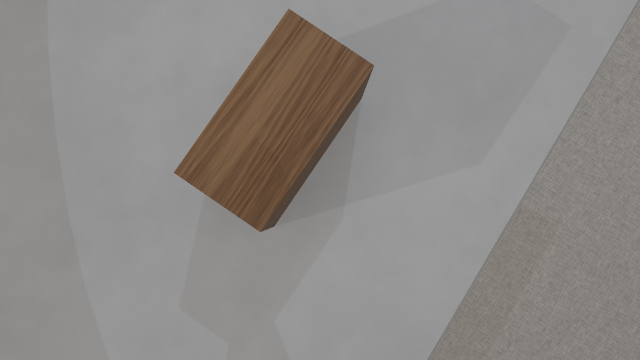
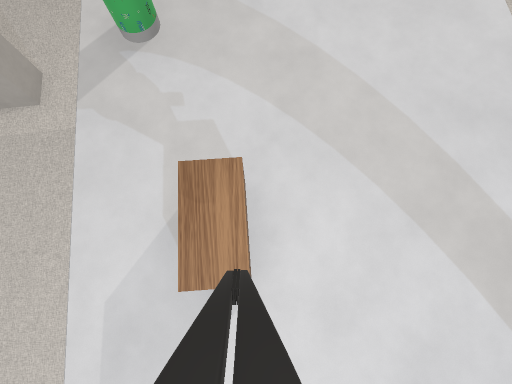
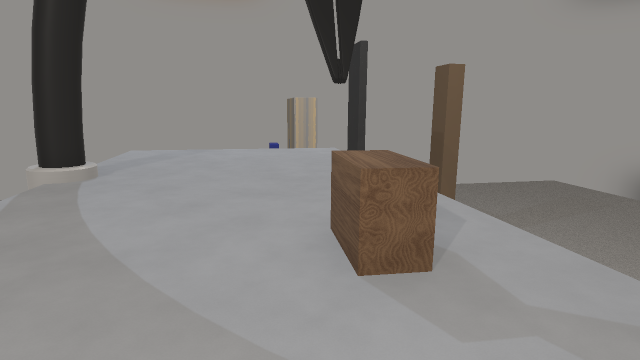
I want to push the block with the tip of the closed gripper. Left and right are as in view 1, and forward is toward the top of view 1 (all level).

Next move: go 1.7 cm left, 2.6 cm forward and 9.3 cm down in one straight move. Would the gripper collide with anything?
No.
